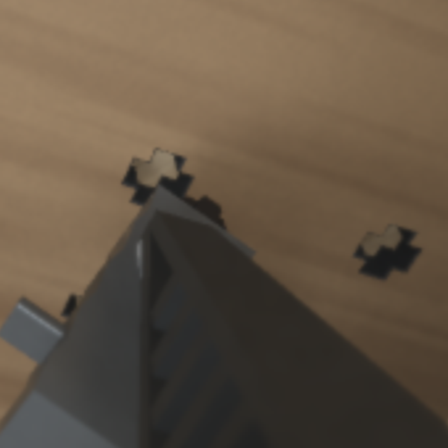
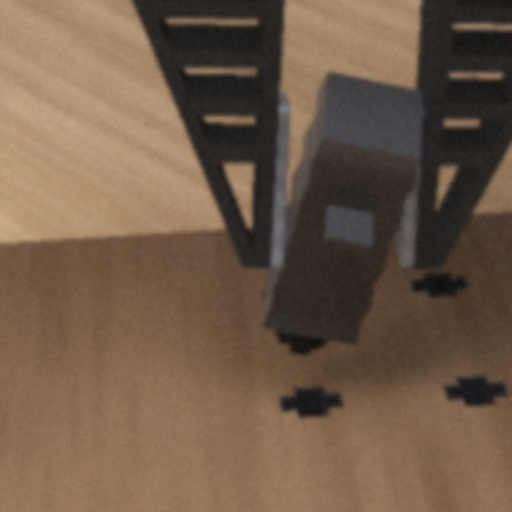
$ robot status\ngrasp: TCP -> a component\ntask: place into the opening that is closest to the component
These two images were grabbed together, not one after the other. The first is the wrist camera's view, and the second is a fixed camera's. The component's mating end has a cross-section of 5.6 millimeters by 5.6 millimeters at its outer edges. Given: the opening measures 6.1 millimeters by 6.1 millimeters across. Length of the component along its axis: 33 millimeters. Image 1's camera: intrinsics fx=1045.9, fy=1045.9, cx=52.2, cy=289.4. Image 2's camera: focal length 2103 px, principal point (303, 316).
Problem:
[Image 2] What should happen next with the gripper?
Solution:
Swing the component's back end 14° to the left and 21° further from the camera, pivoting on its leading end. Twist it 7° anticlockwise, as seen from its back end. Shift the component 1 mm to the right and 4 mm nearer to the camera. Then push it straight in.

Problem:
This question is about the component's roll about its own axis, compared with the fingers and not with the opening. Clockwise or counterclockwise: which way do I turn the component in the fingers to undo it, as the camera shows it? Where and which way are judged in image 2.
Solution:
counterclockwise

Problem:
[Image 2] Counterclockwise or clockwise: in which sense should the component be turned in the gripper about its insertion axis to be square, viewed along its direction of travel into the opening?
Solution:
Counterclockwise
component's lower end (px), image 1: (202, 213)
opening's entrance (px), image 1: (157, 180)
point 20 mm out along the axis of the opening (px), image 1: (180, 303)
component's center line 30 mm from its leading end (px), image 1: (77, 432)
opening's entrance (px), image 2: (311, 401)
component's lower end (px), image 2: (298, 341)
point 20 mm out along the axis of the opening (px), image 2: (306, 226)
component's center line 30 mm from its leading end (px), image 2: (366, 134)
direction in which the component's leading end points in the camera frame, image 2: [-0.22, 0.66, 0.72]
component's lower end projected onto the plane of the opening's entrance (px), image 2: (300, 385)
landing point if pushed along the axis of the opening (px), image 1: (195, 184)
